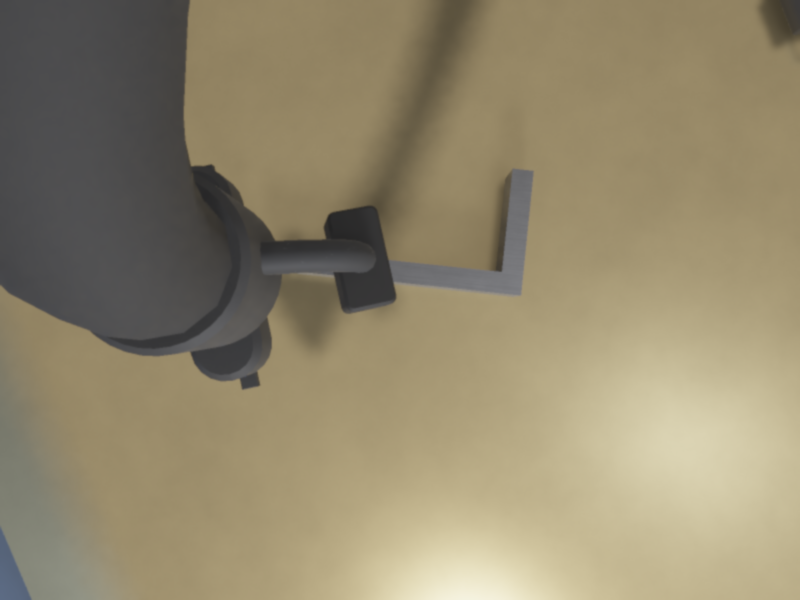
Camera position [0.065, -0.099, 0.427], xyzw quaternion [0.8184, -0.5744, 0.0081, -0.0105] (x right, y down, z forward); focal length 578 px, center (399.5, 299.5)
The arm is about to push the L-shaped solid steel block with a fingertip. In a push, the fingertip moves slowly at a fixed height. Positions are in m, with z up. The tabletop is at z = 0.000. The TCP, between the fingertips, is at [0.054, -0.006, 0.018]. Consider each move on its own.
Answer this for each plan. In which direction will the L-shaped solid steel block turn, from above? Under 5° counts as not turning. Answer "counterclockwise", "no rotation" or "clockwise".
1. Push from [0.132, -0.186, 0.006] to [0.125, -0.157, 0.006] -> no rotation
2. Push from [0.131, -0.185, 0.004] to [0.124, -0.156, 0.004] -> no rotation
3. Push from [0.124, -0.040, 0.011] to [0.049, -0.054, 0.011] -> counterclockwise
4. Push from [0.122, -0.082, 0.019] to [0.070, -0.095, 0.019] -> counterclockwise
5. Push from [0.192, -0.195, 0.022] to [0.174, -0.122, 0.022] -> counterclockwise
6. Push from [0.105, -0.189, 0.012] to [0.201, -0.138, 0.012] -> counterclockwise
